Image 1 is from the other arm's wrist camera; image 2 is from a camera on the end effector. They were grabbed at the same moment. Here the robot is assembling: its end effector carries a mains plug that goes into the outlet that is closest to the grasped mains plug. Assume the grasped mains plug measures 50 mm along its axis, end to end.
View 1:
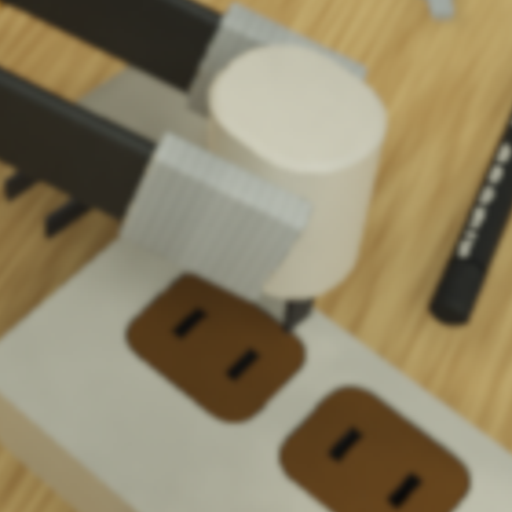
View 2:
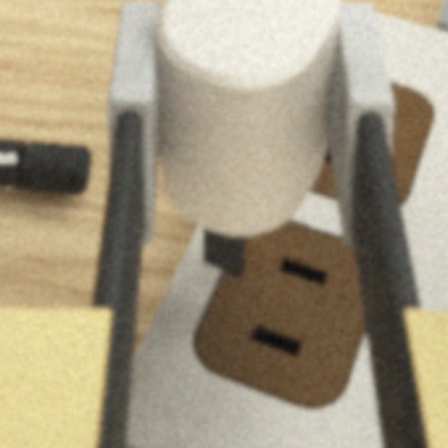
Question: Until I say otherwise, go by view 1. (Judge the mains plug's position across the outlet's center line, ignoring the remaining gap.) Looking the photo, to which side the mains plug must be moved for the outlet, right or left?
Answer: Left

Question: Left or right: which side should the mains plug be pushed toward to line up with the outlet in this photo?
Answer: left

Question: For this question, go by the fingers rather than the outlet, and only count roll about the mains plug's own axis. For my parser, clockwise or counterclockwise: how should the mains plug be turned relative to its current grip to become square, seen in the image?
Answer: counterclockwise

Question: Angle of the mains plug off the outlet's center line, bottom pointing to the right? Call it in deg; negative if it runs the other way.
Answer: 3

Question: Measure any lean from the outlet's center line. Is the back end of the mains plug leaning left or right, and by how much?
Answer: Left, 3°

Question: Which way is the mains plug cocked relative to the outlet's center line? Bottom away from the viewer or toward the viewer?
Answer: toward

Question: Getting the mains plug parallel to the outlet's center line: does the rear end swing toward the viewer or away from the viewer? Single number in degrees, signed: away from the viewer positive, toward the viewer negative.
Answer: -2

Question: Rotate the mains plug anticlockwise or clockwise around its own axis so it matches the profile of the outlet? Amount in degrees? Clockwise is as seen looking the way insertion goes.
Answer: 5° anticlockwise

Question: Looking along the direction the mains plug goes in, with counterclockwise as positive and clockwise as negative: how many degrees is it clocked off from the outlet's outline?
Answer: -5°

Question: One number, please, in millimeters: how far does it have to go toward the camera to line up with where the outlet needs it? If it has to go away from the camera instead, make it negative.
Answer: +6.3 mm

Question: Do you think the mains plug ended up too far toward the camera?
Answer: No
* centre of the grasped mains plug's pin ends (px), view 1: (270, 302)
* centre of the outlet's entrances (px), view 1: (215, 343)
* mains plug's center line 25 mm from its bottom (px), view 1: (283, 212)
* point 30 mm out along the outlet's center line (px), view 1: (231, 247)
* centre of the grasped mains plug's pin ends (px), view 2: (241, 234)
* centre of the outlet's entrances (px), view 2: (290, 305)
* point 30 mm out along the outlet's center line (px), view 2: (303, 173)
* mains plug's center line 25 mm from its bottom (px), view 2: (245, 129)
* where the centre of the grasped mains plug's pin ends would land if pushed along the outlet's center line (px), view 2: (240, 263)
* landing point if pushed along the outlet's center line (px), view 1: (265, 323)

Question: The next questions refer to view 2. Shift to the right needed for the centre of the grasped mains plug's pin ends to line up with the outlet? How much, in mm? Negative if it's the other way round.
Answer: 8.2
